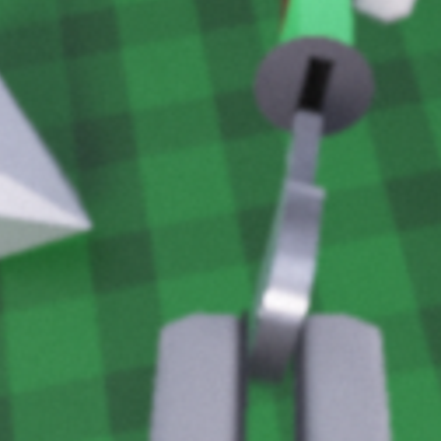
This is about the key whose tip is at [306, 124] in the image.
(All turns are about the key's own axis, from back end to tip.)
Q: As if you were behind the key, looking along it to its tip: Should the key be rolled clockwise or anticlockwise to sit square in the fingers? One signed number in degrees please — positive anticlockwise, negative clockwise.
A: 10.7

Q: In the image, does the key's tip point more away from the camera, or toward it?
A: Away

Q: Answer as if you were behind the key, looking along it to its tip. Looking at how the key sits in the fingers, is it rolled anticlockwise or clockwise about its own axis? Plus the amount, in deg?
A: Clockwise, 10.7 degrees
